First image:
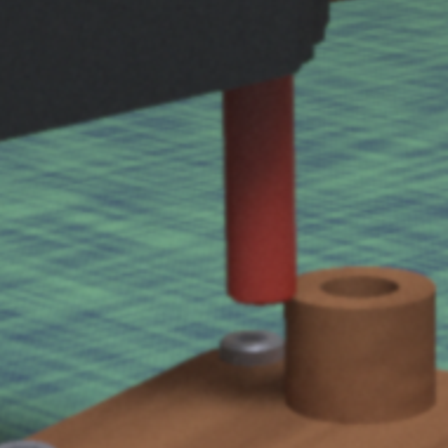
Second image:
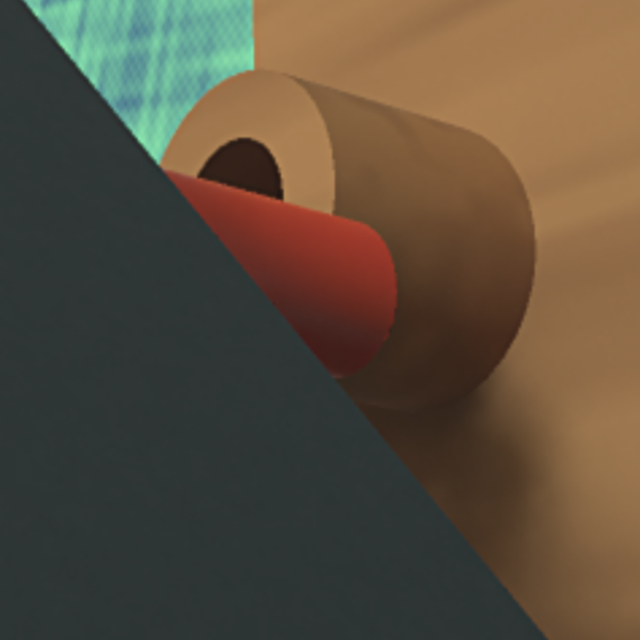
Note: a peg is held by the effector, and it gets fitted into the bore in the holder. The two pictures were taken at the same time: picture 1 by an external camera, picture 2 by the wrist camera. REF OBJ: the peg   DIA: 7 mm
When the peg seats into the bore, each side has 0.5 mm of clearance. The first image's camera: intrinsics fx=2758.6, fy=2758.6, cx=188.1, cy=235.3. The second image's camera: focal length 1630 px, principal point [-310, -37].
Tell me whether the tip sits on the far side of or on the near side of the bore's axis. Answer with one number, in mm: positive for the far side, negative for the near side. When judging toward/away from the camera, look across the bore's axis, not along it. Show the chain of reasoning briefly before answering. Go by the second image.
The second image: tip at [348, 301], bore at [231, 214]
The first image: tip at [261, 297], bore at [359, 286]
Let g be the gap along the axis, d the offset away from the second image's camera, and s the offset downward in the second image
s ≈ 2.5 mm
In the second image it looks -5.7 mm out along the axis: 0.82 g + 0.57 d - 0.01 s = -5.7
In the first image it looks -9.6 mm across the axis (right is positive): 0.8 d - 0.6 s = -9.6
Solving: g = 0.1 mm, d = -10.1 mm
So: -10.1
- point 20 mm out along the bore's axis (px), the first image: [357, 89]
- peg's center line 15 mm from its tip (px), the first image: [258, 148]
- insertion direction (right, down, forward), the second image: [0.93, 0.27, 0.26]
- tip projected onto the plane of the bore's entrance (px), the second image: [351, 301]
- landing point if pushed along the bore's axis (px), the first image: [261, 298]
